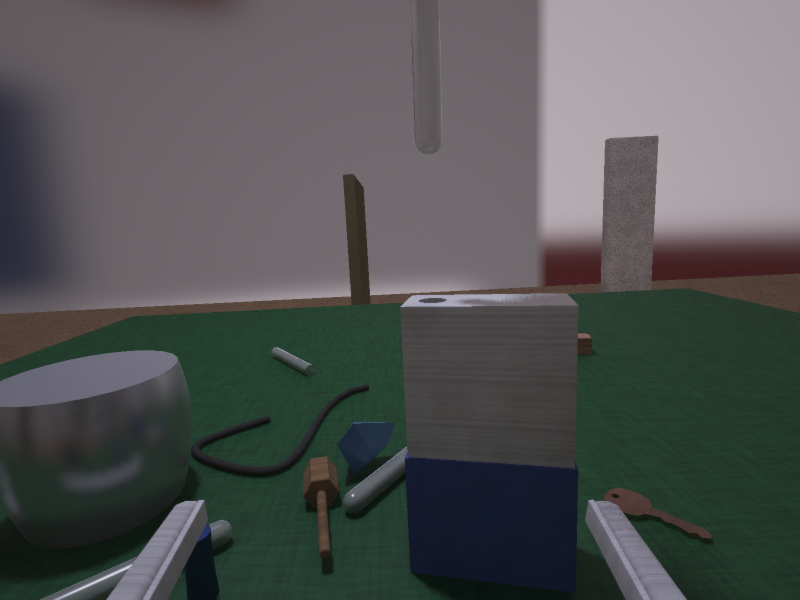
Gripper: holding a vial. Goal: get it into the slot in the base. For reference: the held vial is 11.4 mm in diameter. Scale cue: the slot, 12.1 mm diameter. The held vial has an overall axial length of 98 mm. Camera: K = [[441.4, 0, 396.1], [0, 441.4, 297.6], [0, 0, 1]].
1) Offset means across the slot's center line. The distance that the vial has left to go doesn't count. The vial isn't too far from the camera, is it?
Yes, it is.
